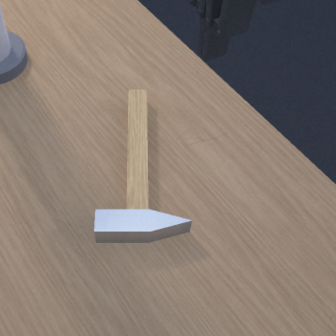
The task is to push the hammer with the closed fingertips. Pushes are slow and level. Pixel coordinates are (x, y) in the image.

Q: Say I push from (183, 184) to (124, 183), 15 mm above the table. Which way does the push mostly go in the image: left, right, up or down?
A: left

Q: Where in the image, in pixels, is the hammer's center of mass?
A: (134, 217)

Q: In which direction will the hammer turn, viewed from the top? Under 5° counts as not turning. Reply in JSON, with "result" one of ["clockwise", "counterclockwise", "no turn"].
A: {"result": "counterclockwise"}
